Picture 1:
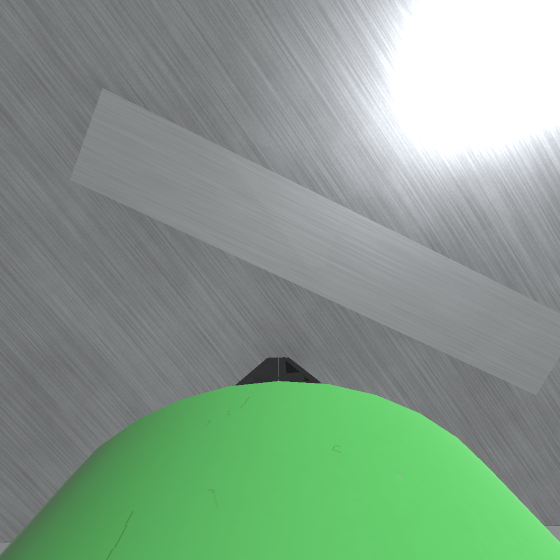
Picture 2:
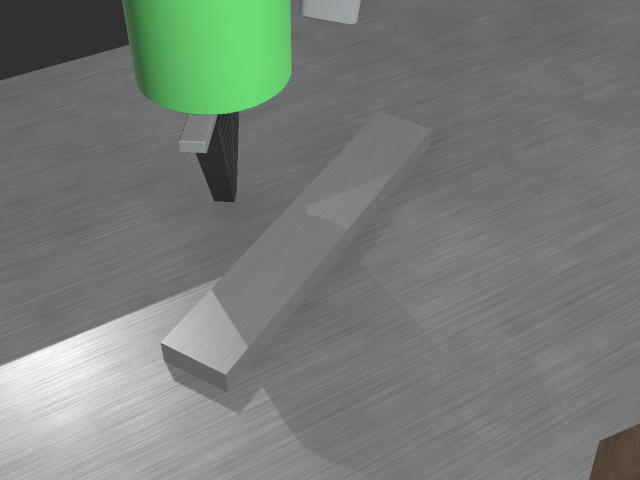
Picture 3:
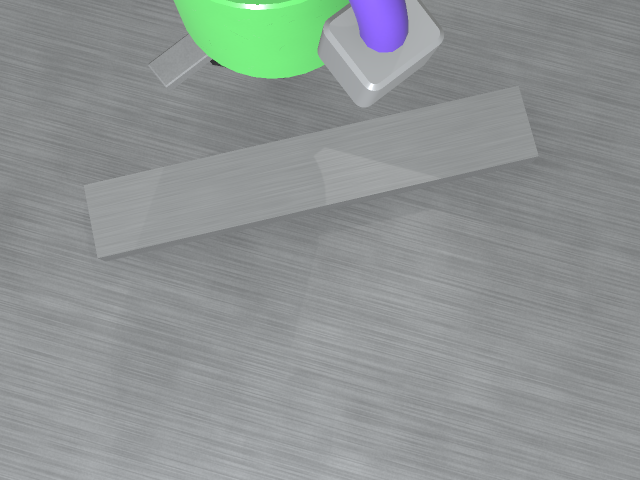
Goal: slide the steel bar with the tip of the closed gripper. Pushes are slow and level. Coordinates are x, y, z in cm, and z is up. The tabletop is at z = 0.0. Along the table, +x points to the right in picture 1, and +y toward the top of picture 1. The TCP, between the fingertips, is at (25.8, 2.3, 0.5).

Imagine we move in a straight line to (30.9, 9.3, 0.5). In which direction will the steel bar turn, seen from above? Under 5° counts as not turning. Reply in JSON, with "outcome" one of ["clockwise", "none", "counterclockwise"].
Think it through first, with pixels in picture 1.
The push goes from (278, 369) to (407, 200).
In picture 1, it goes mostly up.
The center of mass is at (334, 254).
The push's line passes right of the center of mass.
Pushing up, right of the center of mass, turns it counterclockwise.
Answer: {"outcome": "counterclockwise"}

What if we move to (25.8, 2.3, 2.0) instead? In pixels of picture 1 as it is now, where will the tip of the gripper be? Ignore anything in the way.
(278, 387)

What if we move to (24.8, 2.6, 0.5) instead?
(255, 362)

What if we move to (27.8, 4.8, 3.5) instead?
(345, 337)
